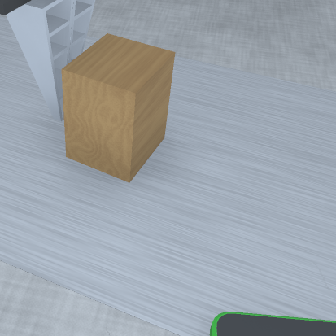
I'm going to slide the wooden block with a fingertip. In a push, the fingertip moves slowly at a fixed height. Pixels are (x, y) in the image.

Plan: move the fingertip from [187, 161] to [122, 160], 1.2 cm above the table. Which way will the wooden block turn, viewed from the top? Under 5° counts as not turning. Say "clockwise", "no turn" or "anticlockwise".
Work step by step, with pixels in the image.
In the image, it goes mostly left.
The center of mass is at [118, 106]. Projected to the push's height, it's at [117, 133].
The push's line passes below the center of mass.
Pushing left, below the center of mass, turns it clockwise.
Answer: clockwise
